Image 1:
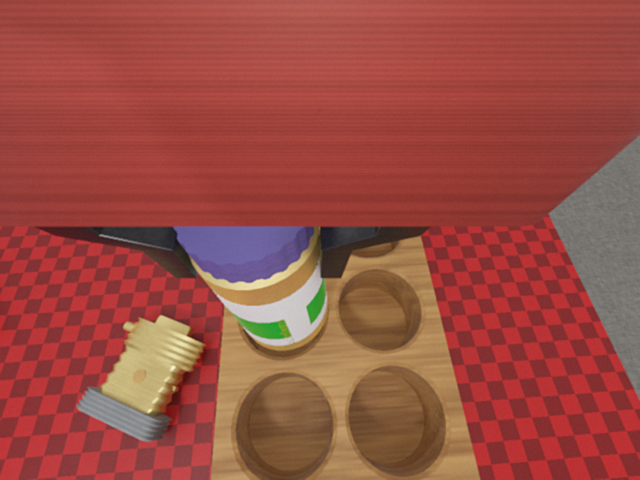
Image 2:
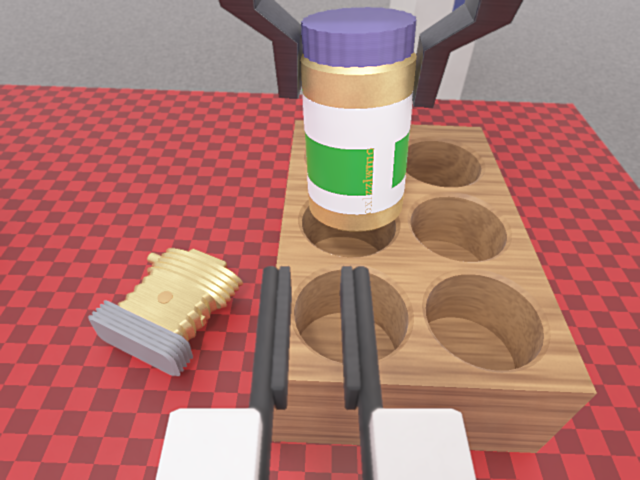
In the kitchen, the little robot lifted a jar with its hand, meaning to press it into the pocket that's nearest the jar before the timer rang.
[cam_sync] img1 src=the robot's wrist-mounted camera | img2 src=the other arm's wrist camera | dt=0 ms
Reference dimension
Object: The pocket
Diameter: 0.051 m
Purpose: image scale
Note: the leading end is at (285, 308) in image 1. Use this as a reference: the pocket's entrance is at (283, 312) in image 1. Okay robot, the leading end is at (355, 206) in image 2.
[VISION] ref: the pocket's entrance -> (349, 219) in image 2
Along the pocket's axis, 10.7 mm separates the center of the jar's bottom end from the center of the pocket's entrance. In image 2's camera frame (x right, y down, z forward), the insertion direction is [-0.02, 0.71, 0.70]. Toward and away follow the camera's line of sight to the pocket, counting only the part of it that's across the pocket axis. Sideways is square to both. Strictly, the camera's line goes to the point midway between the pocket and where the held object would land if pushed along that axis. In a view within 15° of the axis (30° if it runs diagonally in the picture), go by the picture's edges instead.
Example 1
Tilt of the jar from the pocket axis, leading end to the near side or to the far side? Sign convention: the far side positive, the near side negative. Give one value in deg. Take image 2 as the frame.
-6
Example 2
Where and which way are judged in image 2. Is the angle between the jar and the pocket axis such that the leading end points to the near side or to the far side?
Near side
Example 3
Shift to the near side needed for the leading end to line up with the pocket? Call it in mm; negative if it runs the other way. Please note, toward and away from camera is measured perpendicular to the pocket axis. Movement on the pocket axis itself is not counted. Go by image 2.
-0.6
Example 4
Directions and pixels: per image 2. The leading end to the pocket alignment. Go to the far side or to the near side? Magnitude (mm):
0.6 mm to the far side
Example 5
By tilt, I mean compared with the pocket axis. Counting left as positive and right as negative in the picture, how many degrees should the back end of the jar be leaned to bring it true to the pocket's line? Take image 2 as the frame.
-5°
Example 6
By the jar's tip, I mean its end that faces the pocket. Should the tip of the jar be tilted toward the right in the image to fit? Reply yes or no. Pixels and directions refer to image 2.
no
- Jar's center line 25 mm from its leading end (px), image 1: (277, 289)
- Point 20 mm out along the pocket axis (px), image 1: (279, 302)
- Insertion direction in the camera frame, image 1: [0.00, 0.45, 0.89]
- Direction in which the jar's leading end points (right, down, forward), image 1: [0.07, 0.55, 0.83]
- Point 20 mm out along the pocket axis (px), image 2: (352, 190)
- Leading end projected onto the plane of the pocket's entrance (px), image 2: (353, 221)
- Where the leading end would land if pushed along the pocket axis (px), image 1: (287, 313)
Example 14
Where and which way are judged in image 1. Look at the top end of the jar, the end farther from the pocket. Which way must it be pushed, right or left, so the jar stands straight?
Right
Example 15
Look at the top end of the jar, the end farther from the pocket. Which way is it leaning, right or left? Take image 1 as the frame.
Left
